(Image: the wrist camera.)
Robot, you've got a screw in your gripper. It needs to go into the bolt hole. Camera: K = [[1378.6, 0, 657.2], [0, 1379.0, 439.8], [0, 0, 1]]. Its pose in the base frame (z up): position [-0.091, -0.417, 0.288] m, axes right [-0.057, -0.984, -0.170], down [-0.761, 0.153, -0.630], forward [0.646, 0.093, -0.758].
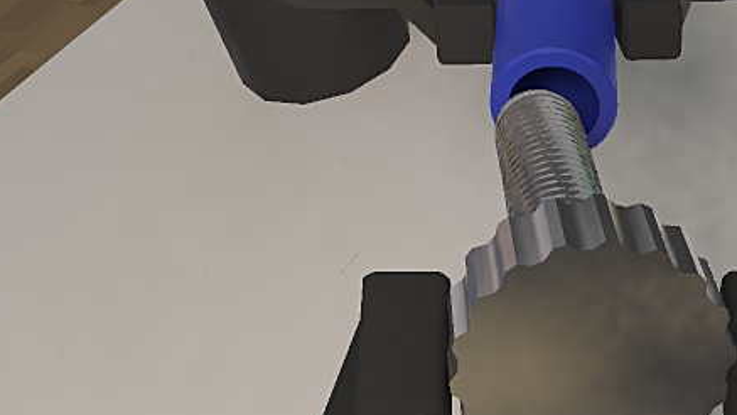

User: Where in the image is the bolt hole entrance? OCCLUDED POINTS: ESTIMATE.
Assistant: (553, 107)

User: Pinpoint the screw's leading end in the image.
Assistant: (537, 129)

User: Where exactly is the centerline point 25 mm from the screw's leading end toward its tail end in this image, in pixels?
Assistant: (562, 231)

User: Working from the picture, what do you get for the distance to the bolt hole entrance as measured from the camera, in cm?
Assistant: 16.3 cm

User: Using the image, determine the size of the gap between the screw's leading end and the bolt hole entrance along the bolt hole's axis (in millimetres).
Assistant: 4.6 mm

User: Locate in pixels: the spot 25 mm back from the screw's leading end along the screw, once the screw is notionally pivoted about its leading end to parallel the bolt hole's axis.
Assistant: (533, 267)

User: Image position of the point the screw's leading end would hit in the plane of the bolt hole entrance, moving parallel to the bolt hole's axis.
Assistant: (538, 107)

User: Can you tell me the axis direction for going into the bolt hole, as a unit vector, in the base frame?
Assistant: [1.00, 0.00, -0.08]

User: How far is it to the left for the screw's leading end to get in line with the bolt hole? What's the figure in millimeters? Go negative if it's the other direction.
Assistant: -1.7

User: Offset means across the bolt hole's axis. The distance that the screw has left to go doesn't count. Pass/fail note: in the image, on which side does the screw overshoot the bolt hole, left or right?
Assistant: Left

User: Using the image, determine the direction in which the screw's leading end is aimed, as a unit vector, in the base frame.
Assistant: [0.97, 0.15, -0.22]

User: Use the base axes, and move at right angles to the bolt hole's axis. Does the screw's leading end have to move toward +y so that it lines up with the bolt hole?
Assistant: No

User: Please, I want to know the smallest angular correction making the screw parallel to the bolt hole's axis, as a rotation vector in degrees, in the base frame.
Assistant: [-1, -8, -8]

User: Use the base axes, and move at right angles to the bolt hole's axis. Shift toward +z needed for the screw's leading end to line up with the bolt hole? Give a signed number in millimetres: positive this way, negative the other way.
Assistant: -0.3

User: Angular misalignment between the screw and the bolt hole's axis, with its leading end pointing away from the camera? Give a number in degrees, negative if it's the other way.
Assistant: 9.6

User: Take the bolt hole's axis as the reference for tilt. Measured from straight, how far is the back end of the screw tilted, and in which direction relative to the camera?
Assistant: 9.6°, toward the camera
